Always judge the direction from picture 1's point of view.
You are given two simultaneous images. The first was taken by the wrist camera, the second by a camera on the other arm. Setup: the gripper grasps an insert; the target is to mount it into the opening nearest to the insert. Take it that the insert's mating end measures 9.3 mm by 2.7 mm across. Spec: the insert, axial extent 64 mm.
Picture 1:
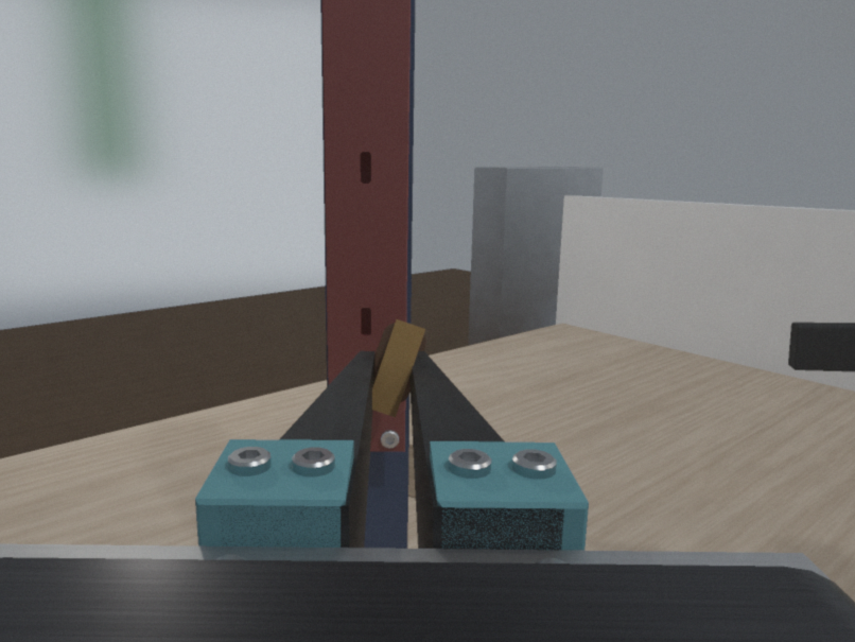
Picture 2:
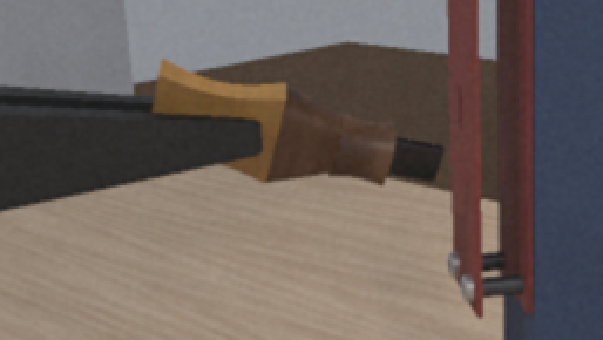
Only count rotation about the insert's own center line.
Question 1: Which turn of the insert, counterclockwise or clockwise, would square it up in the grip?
Counterclockwise
